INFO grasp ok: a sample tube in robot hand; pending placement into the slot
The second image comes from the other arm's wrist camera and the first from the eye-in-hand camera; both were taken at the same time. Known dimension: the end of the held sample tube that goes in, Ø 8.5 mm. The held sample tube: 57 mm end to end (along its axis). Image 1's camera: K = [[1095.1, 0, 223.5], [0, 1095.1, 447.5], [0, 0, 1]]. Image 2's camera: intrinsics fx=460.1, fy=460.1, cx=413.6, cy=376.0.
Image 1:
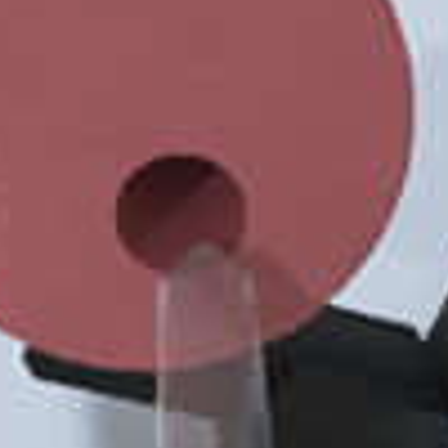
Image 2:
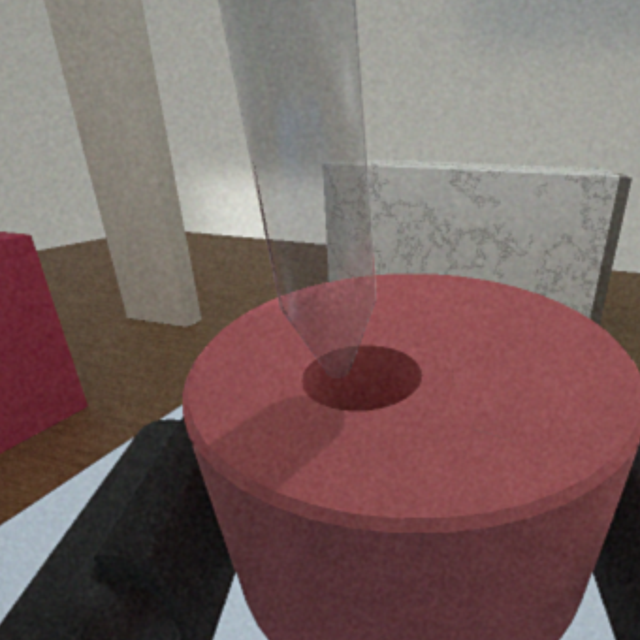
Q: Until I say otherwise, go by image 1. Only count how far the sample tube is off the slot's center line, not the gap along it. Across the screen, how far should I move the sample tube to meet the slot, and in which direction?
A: 2 mm to the left
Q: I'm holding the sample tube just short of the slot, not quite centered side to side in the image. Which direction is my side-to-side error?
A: Rightward.
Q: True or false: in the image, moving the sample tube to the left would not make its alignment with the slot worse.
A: True
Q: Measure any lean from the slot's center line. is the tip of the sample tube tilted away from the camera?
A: no
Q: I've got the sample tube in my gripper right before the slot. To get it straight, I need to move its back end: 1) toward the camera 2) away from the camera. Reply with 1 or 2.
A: 1
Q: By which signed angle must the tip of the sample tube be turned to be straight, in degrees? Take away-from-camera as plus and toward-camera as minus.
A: +2°
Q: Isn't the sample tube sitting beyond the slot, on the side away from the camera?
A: Yes
